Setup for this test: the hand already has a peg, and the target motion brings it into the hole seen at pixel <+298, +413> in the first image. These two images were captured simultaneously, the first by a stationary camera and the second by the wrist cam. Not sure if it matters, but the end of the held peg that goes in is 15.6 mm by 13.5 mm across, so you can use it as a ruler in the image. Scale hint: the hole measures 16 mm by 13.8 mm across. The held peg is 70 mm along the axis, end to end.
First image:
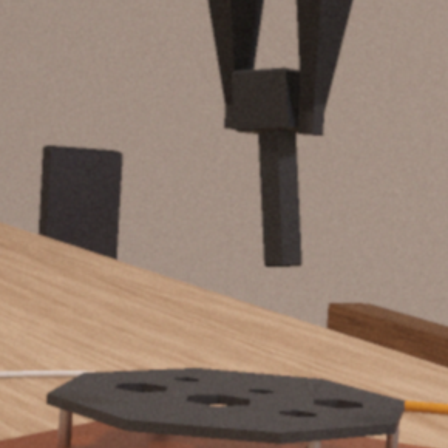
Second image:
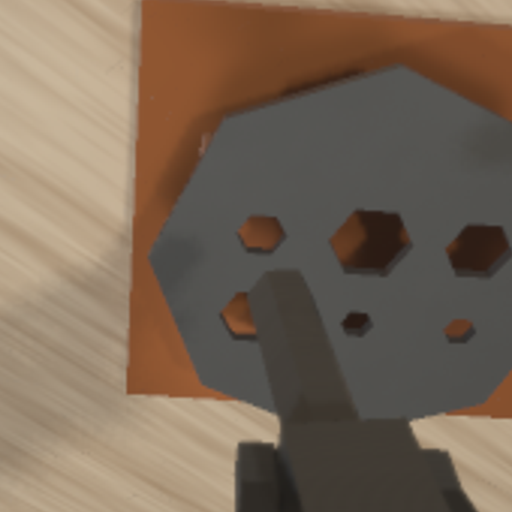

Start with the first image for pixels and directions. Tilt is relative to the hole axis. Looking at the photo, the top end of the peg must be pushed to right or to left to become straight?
right

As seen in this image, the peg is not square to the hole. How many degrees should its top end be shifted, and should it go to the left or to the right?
7 degrees, to the right

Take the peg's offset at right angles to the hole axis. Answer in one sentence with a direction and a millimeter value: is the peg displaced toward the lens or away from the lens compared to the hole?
It is displaced 16.4 mm toward the lens.

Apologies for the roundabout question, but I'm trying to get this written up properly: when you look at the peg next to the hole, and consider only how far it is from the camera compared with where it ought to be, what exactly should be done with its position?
Move it farther from the camera

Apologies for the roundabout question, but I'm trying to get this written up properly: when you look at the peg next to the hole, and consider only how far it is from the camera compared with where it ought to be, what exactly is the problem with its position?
It's too close to the camera

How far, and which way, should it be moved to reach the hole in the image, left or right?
9.3 mm right

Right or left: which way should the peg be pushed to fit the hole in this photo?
It should be pushed to the right.

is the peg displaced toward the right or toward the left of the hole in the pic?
toward the left

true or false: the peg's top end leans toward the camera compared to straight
false
